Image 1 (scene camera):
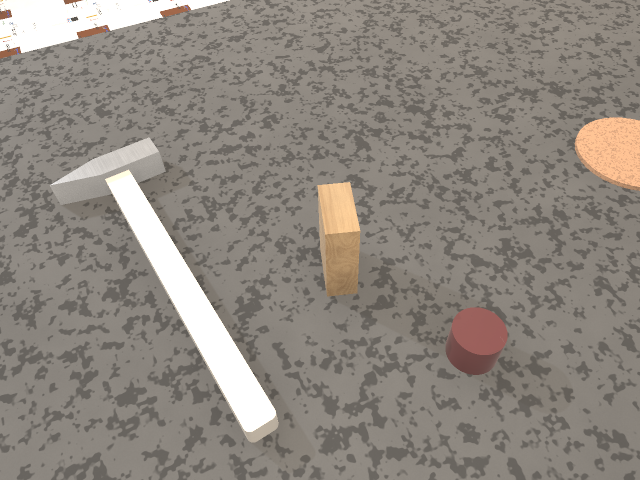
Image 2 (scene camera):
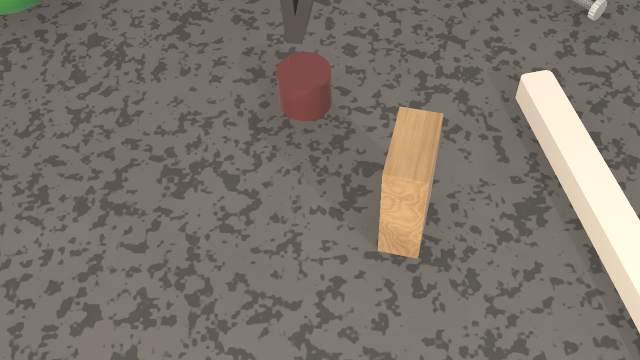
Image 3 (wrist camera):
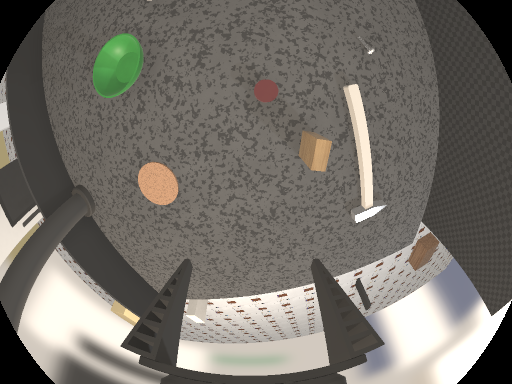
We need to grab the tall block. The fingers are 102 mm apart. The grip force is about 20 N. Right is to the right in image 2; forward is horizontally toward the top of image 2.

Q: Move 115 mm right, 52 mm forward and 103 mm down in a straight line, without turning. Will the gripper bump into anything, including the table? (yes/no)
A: no
